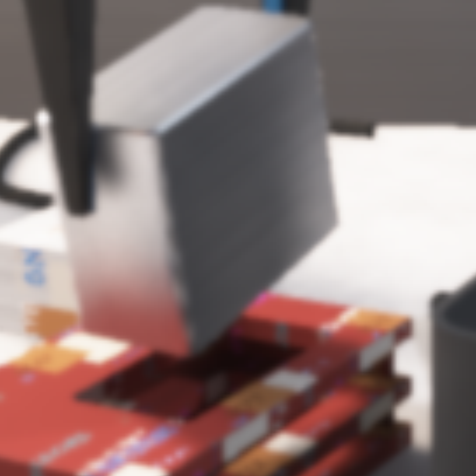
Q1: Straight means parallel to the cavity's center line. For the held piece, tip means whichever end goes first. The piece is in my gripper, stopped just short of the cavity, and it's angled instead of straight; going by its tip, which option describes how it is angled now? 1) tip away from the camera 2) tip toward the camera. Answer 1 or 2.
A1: 1

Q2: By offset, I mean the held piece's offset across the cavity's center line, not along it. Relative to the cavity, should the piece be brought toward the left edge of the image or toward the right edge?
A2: It should be brought toward the left edge.

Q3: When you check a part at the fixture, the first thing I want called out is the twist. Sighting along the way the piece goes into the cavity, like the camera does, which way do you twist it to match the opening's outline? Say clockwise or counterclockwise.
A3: counterclockwise

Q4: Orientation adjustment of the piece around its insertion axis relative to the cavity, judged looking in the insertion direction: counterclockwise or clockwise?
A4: counterclockwise

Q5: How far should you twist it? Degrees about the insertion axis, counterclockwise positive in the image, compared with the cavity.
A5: +2.4

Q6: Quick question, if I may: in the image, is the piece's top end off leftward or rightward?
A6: It is off 7.3° leftward.
